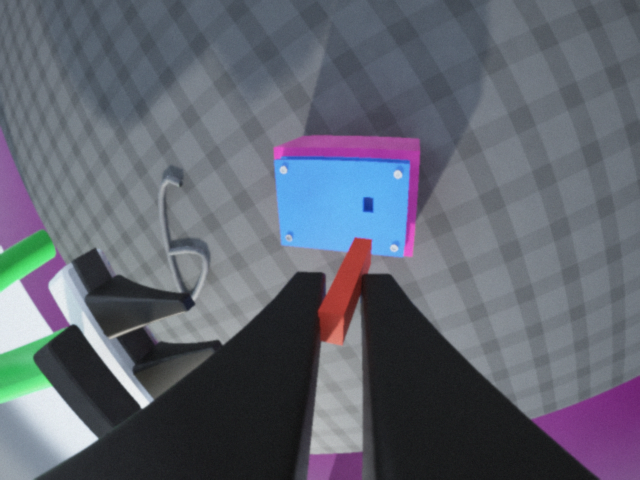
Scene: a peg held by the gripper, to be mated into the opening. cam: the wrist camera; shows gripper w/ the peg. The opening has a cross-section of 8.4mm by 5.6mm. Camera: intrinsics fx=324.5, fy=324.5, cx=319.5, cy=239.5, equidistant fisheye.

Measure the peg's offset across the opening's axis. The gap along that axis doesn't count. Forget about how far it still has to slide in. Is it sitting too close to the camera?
Yes

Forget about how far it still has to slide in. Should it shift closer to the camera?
No

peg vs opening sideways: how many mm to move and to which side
4.6 mm, left

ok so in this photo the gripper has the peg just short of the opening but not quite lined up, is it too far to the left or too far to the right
too far to the right

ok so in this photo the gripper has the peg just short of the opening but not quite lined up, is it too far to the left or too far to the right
too far to the right
